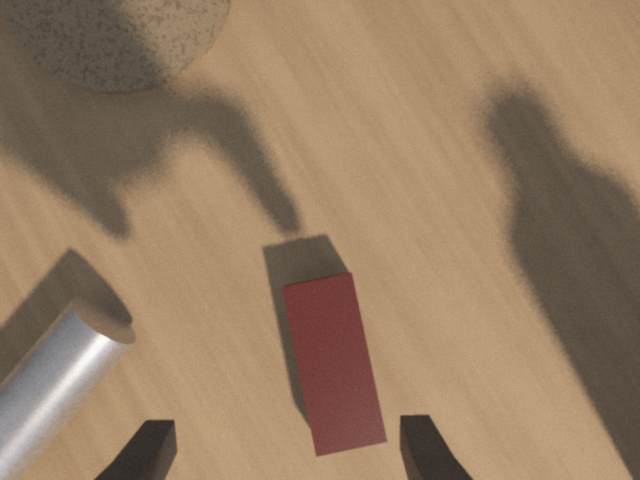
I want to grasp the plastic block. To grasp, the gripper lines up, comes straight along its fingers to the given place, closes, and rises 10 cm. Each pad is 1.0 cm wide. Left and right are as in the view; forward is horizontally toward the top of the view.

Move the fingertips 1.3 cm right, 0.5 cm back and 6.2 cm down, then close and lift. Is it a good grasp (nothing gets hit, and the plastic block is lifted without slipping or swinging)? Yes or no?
Yes

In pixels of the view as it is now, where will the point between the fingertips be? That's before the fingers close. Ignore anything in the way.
[330, 390]

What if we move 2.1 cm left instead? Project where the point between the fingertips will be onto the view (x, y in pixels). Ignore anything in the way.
[211, 434]

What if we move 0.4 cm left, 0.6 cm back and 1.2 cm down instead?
[276, 438]

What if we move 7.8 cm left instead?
[4, 434]

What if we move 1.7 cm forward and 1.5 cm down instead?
[291, 358]
